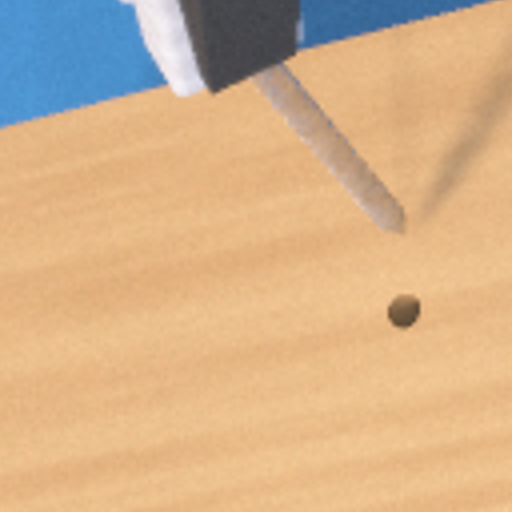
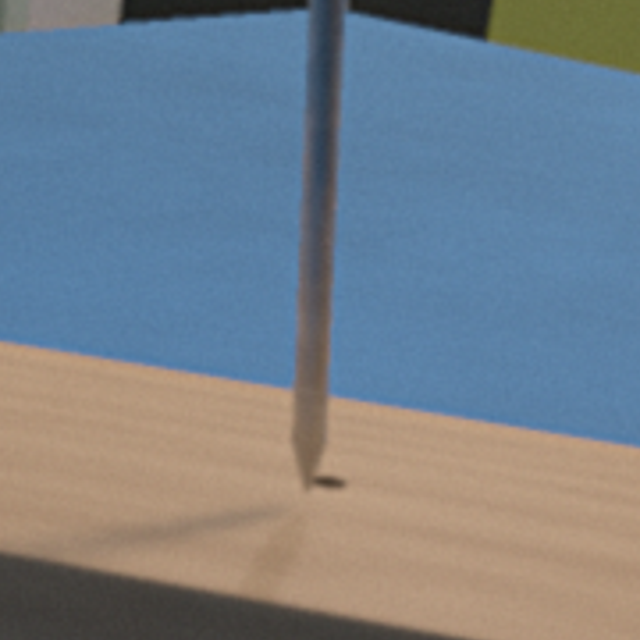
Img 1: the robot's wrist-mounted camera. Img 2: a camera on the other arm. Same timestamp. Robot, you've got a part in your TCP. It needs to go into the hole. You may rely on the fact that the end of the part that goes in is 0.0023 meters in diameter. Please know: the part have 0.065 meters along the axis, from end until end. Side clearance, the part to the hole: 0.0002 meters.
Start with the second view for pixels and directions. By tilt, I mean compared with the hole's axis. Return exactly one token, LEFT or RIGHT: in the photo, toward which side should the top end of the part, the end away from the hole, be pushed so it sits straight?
RIGHT
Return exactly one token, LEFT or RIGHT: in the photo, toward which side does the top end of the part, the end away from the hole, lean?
LEFT
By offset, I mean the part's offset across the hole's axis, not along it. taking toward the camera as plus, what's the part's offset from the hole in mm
+5 mm
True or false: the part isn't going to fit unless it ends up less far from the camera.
False
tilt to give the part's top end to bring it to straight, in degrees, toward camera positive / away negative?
-2°
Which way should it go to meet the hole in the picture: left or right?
Right
